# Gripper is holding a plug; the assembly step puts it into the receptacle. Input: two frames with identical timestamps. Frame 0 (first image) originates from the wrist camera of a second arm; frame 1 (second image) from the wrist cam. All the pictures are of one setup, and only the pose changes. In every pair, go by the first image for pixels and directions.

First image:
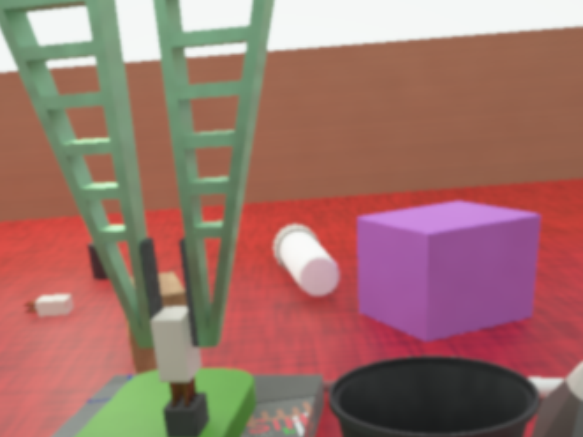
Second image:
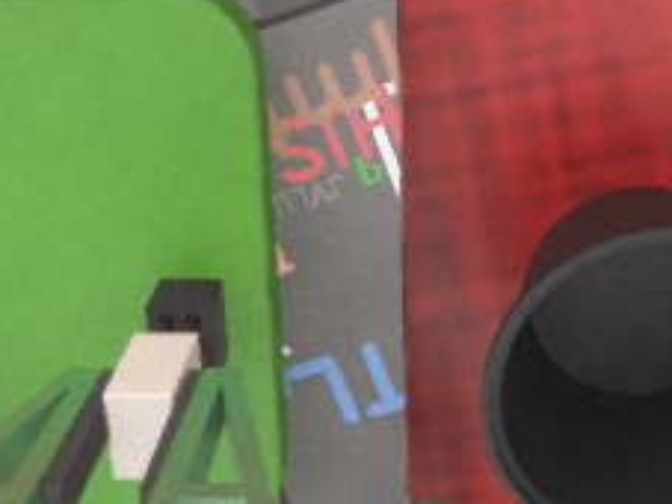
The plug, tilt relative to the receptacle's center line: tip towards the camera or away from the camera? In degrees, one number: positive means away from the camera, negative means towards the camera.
0
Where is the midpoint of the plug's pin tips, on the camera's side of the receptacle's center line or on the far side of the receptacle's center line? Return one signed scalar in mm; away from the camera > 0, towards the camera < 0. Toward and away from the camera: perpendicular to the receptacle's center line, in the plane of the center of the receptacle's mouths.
0.0
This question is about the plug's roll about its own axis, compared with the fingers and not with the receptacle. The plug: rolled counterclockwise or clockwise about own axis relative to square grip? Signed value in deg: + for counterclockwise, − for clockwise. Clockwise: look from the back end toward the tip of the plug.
0
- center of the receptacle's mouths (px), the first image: (184, 400)
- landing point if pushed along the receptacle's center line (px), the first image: (184, 400)

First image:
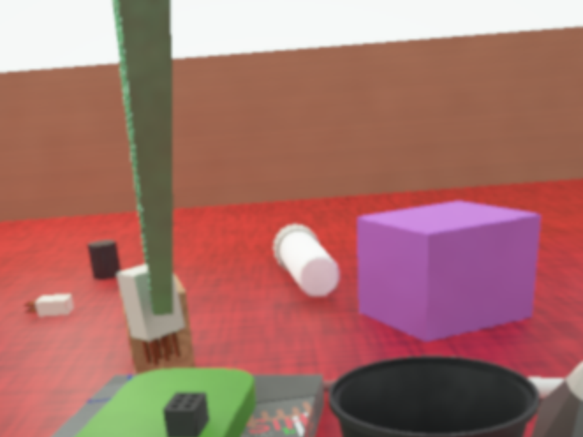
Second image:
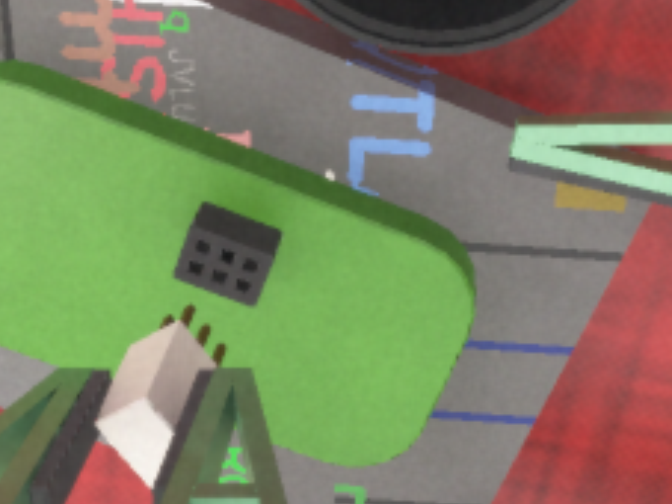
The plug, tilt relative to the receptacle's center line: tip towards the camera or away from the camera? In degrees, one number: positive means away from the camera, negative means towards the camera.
-2
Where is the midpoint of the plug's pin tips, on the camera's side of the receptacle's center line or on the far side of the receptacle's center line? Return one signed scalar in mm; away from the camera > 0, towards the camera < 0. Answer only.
1.6
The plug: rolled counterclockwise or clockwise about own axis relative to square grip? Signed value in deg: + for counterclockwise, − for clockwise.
31
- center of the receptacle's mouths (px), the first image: (184, 400)
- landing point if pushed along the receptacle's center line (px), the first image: (170, 400)
